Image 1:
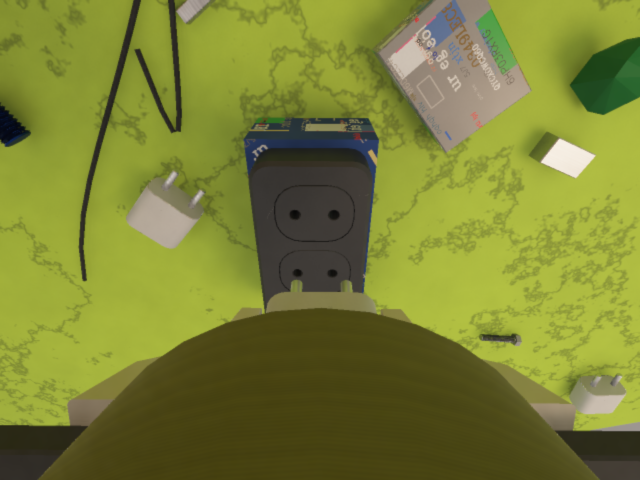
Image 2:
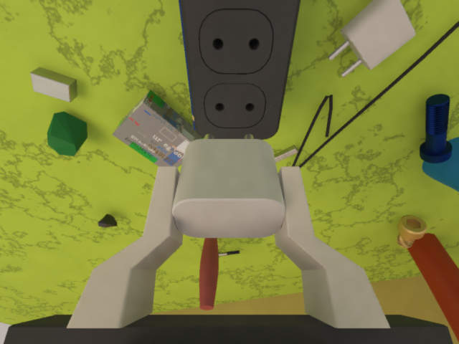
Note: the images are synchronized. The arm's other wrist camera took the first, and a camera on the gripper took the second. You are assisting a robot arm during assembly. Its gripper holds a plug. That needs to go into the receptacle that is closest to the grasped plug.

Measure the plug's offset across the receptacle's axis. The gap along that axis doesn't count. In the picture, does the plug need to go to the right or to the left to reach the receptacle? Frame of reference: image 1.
It needs to go to the left.

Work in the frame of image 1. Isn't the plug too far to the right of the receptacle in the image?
Yes

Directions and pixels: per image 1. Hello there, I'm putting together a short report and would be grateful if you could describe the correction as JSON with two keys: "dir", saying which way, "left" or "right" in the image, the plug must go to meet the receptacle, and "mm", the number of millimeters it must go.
{"dir": "left", "mm": 3.8}

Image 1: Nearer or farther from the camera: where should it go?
nearer

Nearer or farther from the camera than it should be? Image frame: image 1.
farther

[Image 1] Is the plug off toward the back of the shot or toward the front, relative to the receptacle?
Toward the back
